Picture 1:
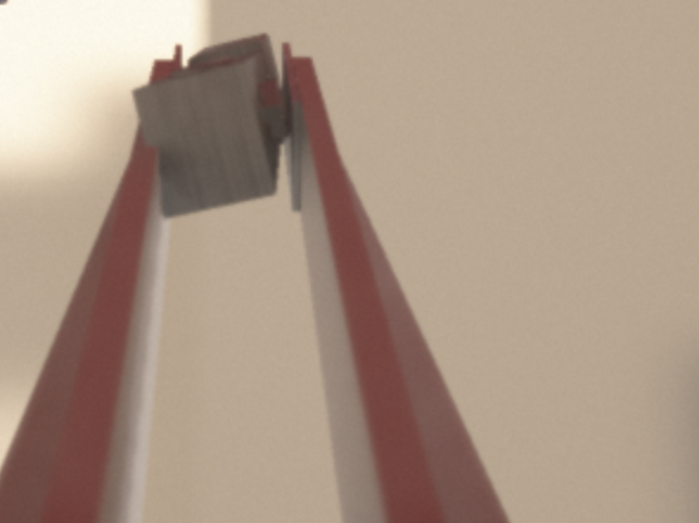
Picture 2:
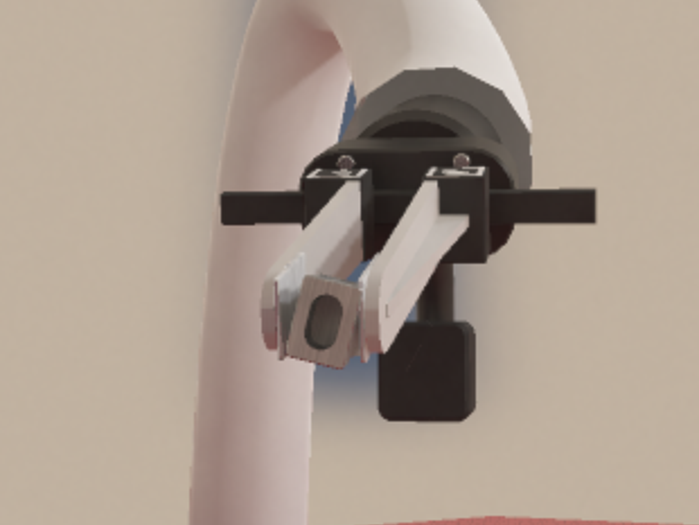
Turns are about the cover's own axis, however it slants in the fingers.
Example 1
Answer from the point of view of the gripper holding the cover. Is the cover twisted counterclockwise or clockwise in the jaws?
Counterclockwise
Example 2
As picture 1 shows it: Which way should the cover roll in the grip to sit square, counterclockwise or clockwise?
Clockwise
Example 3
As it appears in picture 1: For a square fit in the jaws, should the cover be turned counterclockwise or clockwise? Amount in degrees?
Clockwise, 13.2°
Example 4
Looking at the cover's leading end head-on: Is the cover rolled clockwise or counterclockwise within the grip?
Clockwise
